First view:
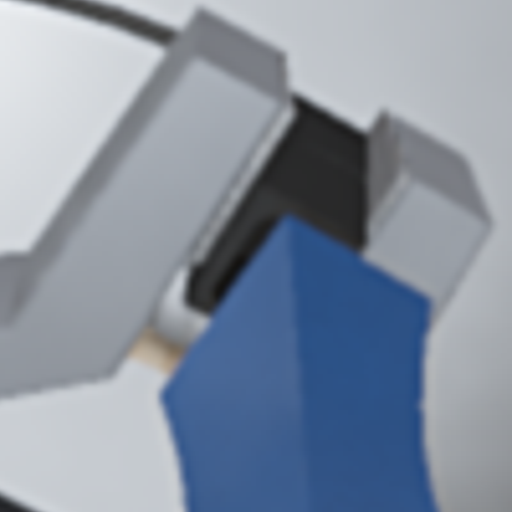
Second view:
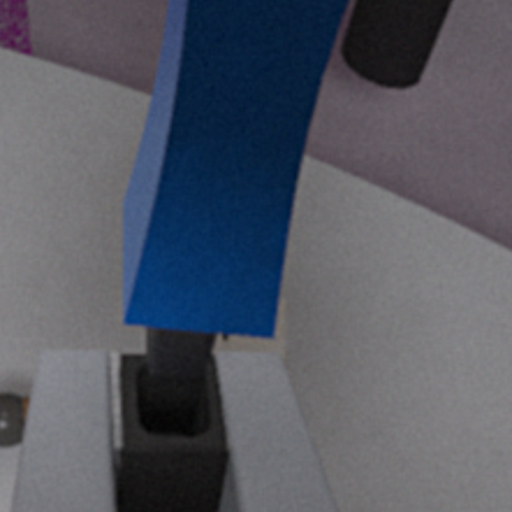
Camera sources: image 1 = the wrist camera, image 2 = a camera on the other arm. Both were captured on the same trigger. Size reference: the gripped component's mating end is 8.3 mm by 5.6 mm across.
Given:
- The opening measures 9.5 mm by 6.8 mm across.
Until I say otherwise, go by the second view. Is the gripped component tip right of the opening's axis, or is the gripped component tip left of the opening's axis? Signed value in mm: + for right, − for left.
-0.4
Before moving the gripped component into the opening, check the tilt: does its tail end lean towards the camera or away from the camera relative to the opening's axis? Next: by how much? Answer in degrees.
1° away
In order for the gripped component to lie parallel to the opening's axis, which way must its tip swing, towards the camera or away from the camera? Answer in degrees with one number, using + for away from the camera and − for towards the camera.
1
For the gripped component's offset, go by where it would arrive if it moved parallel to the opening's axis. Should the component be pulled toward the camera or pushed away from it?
pulled
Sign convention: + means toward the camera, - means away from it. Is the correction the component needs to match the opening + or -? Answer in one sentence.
The correction is +.
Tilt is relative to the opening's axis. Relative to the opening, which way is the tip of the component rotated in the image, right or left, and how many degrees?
Left, 4 degrees
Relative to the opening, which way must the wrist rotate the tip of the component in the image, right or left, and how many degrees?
Right, 4 degrees
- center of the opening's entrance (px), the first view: [273, 276]
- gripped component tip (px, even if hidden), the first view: [287, 270]
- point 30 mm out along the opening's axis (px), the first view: [254, 492]
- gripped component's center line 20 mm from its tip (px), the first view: [298, 415]
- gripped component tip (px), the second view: [173, 358]
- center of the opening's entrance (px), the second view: [172, 397]
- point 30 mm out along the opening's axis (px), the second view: [205, 106]
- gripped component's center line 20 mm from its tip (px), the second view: [212, 173]
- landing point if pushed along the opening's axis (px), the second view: [170, 379]
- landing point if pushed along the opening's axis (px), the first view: [288, 253]
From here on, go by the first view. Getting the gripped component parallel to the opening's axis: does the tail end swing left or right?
left
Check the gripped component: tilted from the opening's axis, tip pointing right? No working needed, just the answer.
no
